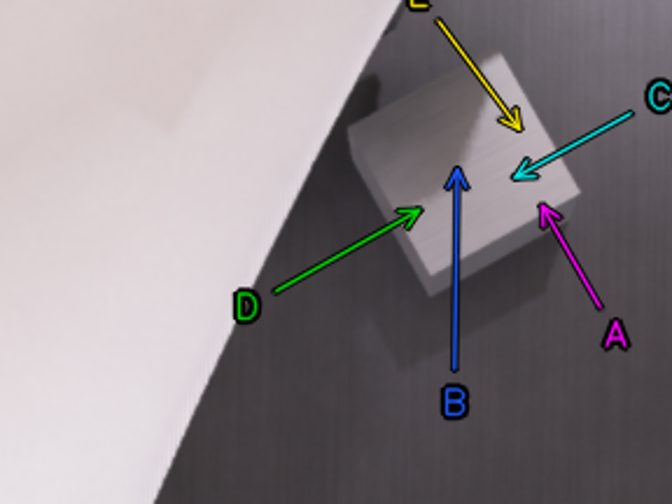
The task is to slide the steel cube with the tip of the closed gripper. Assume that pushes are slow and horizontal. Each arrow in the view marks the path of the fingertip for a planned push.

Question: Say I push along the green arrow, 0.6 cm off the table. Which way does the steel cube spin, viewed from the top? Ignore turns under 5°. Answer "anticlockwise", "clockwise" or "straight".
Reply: straight

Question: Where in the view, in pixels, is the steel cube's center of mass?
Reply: [462, 175]

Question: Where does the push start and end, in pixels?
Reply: From [275, 291] to [418, 210]
